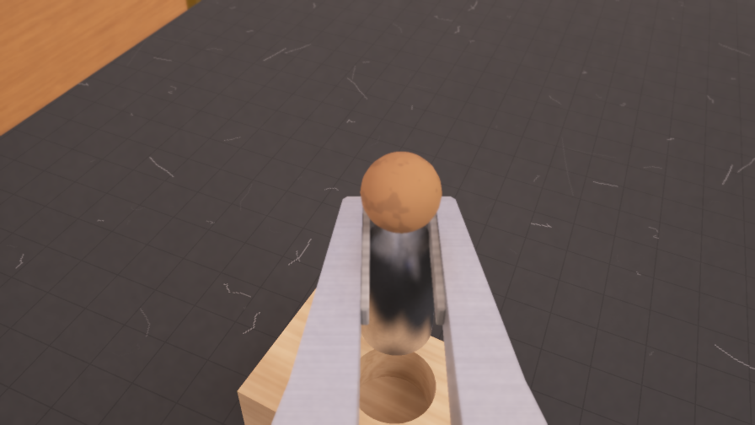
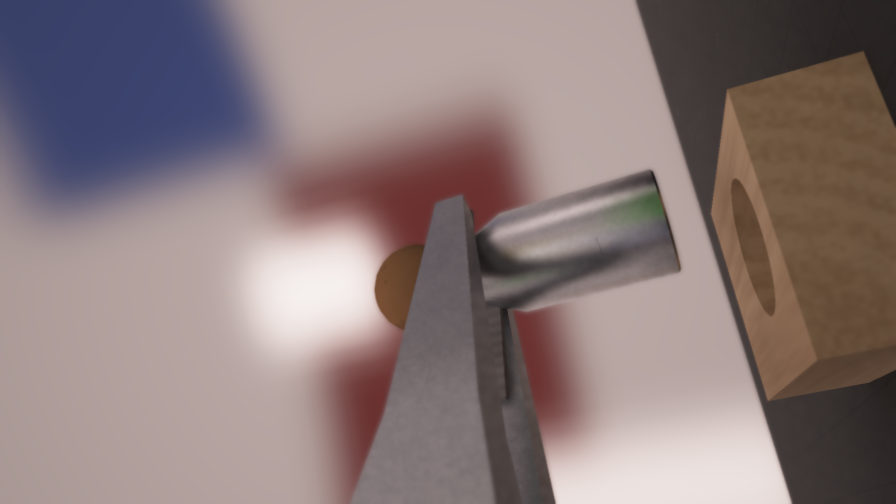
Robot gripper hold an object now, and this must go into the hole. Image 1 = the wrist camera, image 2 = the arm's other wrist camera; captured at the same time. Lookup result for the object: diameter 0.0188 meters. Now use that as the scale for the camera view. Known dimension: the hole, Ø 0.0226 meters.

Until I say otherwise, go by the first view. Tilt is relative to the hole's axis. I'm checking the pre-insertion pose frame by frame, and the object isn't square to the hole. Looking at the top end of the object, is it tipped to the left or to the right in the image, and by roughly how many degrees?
To the left, about 3°

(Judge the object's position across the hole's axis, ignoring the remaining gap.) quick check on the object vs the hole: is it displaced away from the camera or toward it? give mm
away from the camera, 10 mm
